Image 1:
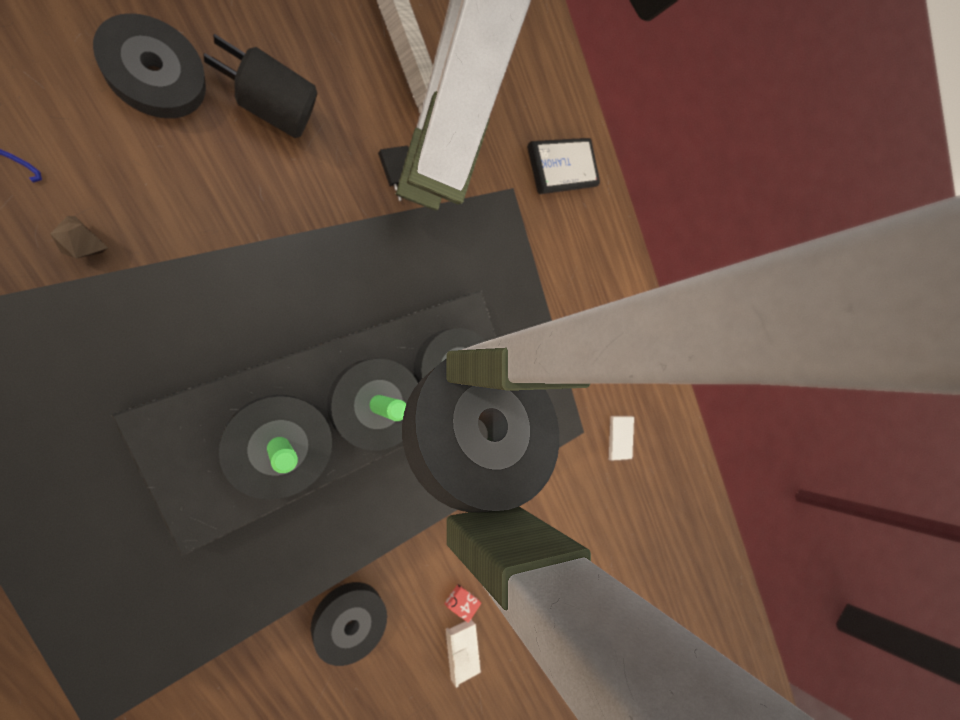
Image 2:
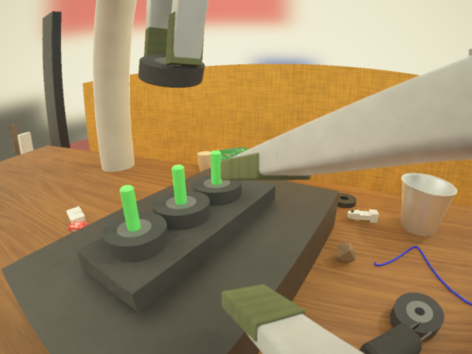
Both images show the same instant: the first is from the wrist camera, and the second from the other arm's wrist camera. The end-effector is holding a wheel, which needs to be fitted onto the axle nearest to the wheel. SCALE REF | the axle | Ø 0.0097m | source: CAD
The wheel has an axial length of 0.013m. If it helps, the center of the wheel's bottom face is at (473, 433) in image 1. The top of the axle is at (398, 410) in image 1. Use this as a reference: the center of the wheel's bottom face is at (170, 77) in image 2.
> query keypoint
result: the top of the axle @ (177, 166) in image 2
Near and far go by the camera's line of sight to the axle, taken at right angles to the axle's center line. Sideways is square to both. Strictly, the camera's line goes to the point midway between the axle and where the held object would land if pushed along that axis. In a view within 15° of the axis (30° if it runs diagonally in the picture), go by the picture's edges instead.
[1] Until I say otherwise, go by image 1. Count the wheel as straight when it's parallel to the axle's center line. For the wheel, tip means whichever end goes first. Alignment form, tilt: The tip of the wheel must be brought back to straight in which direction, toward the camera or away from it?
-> The tip must be brought back 7° toward the camera.
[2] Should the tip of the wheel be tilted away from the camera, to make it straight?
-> No
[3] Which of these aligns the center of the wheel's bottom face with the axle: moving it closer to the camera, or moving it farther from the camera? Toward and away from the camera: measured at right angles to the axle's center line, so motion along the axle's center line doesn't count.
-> Closer
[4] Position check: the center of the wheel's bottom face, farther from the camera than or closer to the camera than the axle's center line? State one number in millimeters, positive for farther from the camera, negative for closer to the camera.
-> +1.7
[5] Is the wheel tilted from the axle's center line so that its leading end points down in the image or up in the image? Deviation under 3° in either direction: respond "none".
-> Down
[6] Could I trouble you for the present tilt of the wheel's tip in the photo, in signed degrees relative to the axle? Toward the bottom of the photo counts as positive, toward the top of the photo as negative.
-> +18°
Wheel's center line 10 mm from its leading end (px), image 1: (488, 426)
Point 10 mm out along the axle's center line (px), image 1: (406, 413)
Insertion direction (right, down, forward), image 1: [-0.49, 0.00, 0.87]
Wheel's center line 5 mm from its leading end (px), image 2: (171, 71)
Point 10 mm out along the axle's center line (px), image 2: (176, 153)
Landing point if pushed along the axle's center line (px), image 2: (175, 166)
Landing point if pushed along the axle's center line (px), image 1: (402, 410)
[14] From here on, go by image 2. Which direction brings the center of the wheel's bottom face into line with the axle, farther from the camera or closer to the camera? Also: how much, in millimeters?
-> 0.6 mm farther
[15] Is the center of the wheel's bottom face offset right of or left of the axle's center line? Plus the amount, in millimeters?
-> 1.6 mm left
